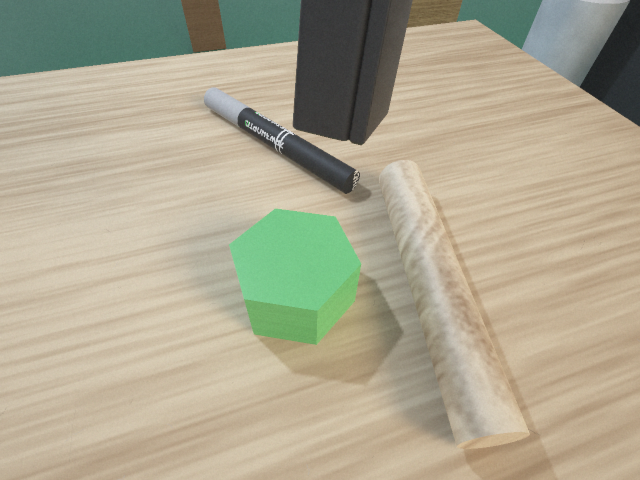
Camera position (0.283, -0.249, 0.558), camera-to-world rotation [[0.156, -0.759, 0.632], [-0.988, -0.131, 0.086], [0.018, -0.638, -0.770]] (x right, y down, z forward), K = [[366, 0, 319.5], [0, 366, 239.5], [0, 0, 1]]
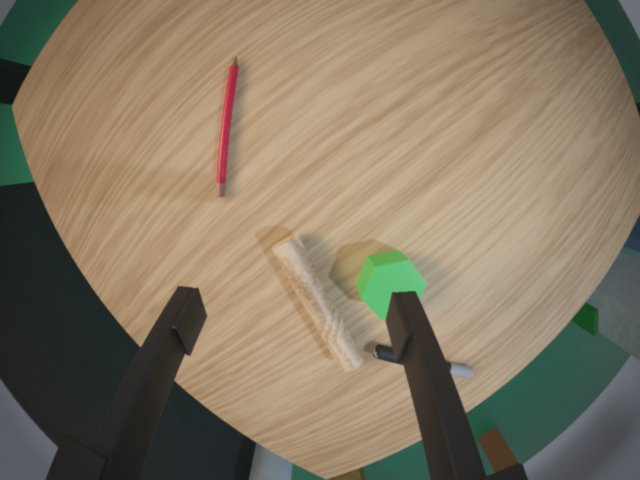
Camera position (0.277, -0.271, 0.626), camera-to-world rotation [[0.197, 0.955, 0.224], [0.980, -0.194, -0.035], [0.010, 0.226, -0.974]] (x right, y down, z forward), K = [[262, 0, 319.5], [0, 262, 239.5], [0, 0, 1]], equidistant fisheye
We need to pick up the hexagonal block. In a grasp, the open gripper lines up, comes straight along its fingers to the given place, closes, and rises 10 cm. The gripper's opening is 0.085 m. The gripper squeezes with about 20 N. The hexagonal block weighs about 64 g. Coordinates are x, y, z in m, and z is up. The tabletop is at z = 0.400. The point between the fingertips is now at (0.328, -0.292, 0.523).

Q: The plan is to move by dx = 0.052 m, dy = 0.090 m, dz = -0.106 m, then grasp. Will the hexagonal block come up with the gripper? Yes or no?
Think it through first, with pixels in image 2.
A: Open fingertips: (369, 282) and (454, 280)
Their height above the table: 0.018 m
Way in: a finger hits the hexagonal block at (370, 302).
Answer: No
